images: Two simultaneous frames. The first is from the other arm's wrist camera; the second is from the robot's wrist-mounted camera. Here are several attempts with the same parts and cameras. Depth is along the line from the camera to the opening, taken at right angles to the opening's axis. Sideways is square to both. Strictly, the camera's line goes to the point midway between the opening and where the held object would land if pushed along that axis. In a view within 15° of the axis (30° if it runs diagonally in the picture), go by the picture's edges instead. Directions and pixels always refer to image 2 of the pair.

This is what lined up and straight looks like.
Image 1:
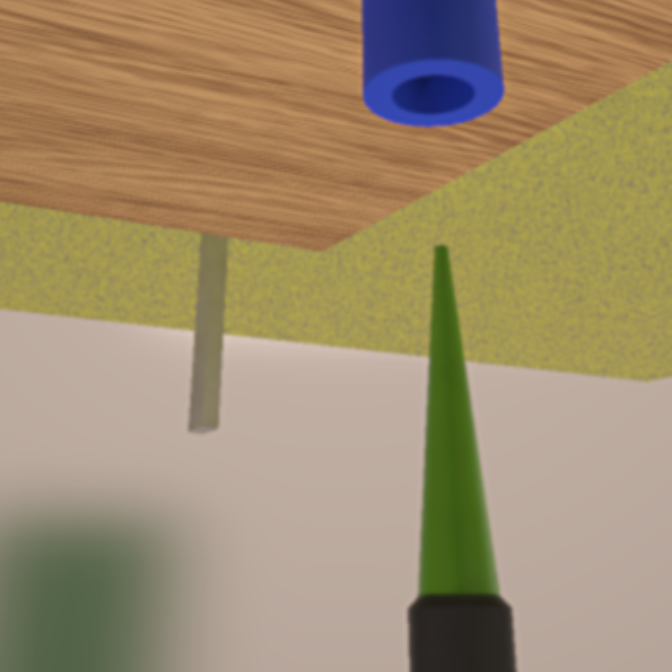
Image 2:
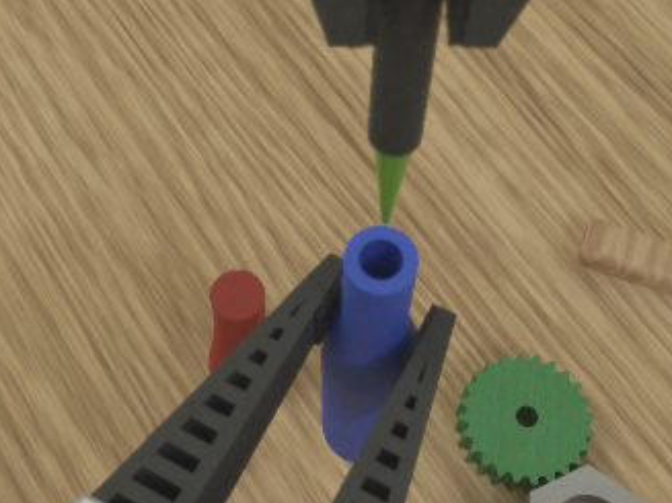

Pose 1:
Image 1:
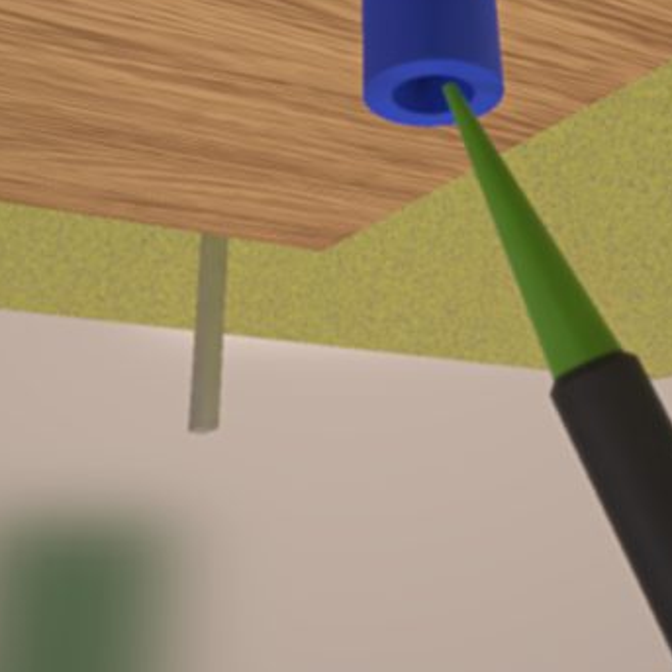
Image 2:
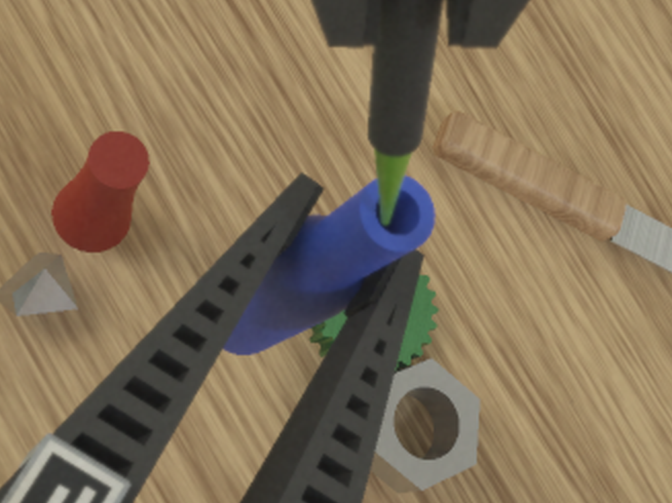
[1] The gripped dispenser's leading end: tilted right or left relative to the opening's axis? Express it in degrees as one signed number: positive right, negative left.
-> +17.6

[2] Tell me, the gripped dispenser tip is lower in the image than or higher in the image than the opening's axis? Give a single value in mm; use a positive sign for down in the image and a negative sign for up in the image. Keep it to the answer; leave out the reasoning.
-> +2.2

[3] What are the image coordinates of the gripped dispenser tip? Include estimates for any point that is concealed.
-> x=385, y=221

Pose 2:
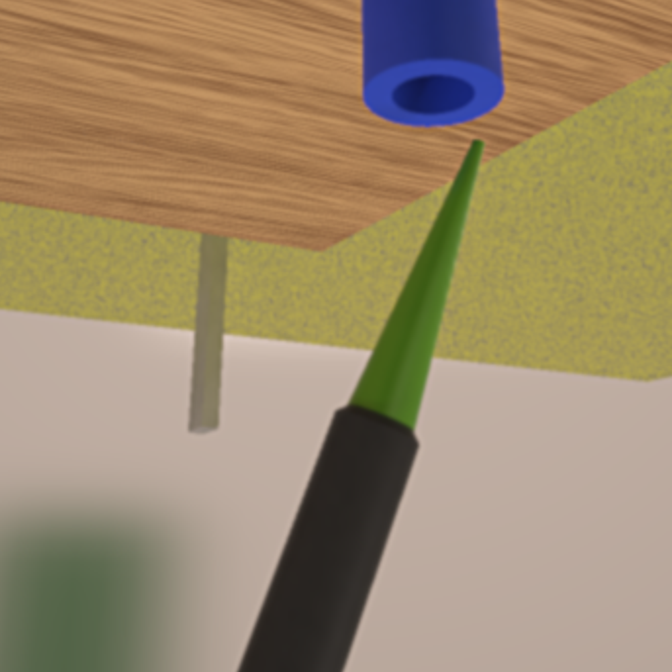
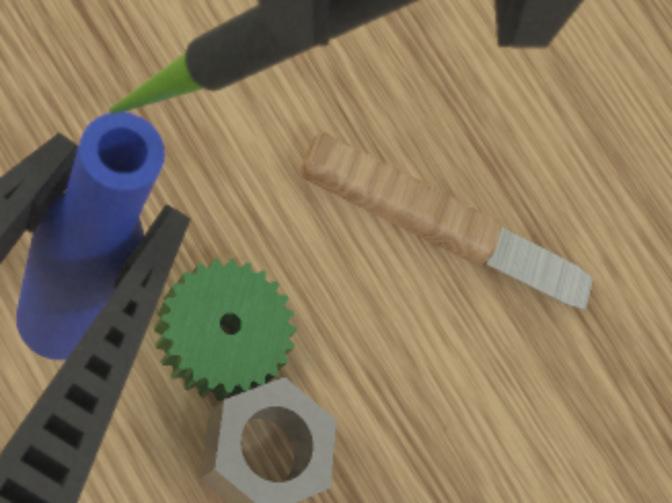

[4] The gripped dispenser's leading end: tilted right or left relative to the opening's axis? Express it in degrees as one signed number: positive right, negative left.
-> -21.5

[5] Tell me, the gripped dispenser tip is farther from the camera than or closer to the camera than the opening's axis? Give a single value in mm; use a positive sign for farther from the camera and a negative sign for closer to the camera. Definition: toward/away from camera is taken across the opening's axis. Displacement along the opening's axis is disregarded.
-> +4.9

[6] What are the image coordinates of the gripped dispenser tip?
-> x=112, y=110

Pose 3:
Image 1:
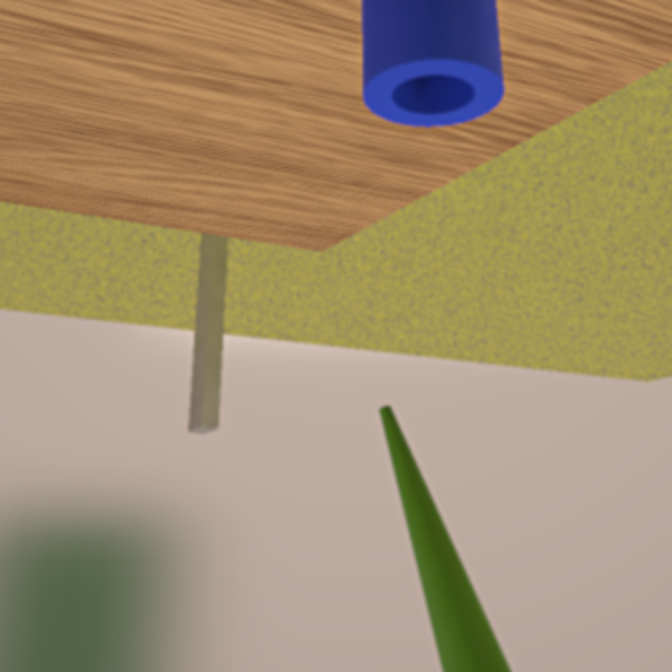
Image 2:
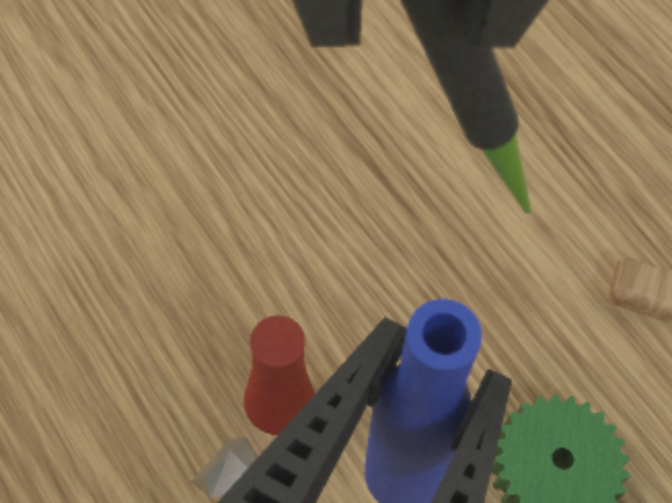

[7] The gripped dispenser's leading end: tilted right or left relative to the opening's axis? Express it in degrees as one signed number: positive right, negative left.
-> +18.4

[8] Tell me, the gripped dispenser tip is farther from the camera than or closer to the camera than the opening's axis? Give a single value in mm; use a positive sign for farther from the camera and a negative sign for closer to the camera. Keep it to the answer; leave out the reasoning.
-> +16.6

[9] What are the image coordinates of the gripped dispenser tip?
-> x=527, y=210

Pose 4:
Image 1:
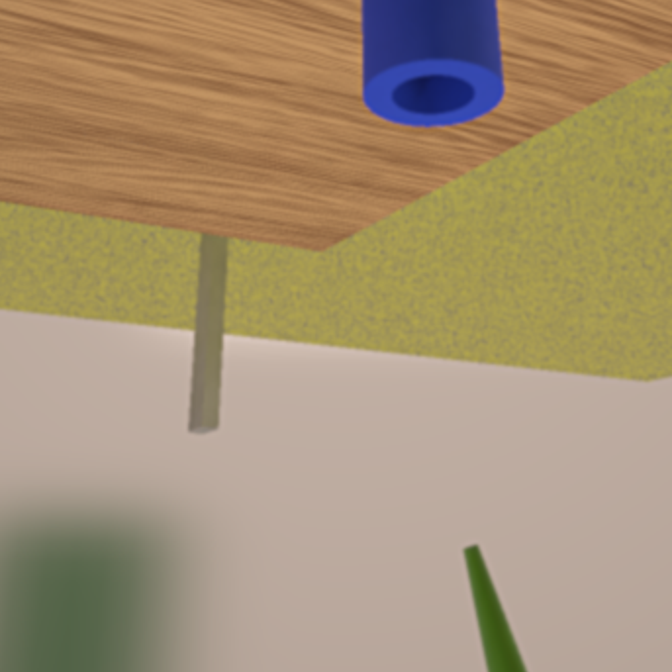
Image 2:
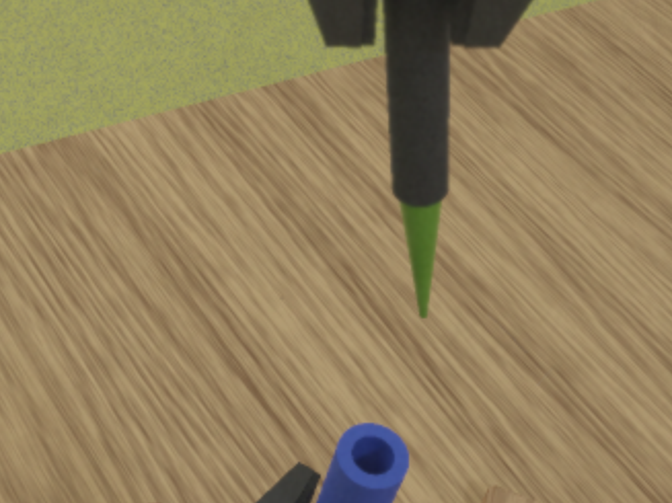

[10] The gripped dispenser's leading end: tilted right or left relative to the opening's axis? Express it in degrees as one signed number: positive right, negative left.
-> +14.0

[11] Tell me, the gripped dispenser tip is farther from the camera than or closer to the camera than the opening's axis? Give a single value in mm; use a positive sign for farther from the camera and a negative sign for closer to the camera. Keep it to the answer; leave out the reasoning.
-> +1.5

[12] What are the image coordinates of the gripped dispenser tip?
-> x=423, y=315

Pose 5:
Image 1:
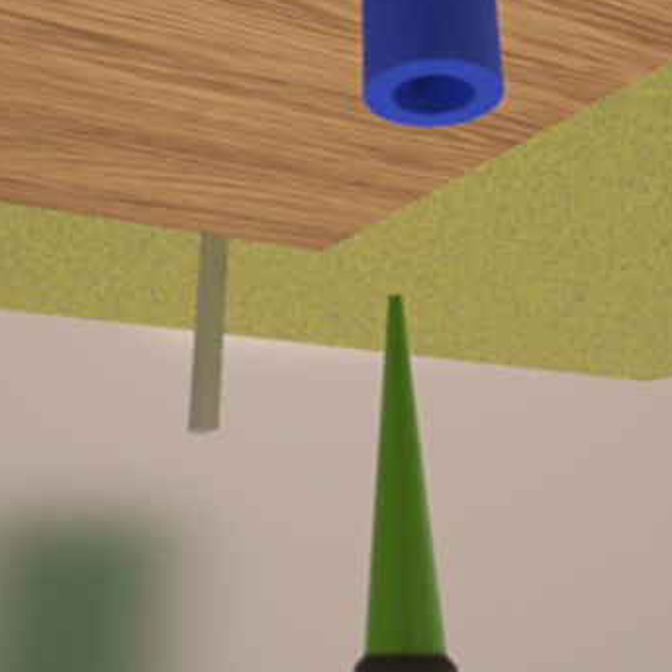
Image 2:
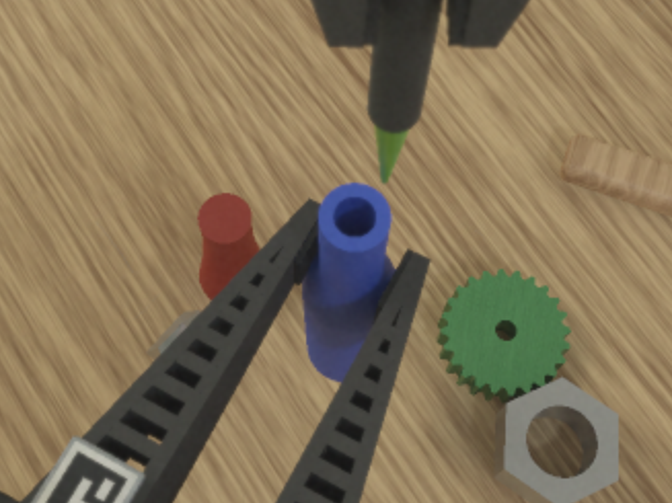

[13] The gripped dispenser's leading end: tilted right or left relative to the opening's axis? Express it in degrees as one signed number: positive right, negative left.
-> 0.0

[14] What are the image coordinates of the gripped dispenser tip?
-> x=384, y=180
